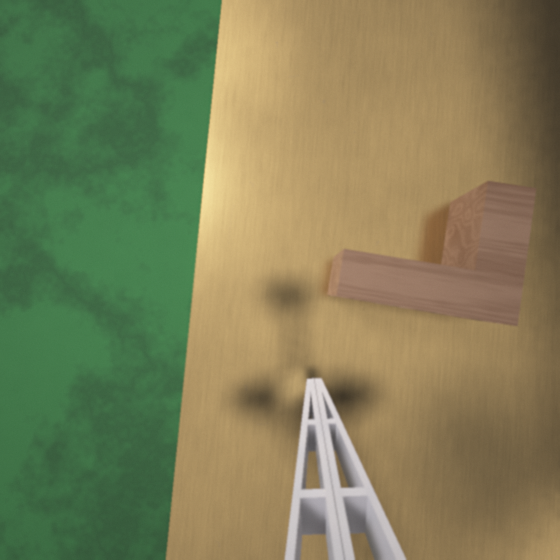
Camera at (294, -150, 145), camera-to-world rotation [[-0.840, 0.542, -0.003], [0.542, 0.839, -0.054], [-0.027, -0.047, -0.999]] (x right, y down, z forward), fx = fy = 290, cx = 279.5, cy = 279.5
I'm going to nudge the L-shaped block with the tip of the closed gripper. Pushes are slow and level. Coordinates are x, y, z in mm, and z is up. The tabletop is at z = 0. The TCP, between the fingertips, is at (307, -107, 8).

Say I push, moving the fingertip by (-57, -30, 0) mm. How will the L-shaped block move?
It slides, and turns clockwise by about 25° (seen from above).

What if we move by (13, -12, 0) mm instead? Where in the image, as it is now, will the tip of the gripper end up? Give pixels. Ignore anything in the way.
(277, 380)

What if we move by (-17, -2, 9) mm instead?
(345, 370)

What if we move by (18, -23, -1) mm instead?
(255, 366)
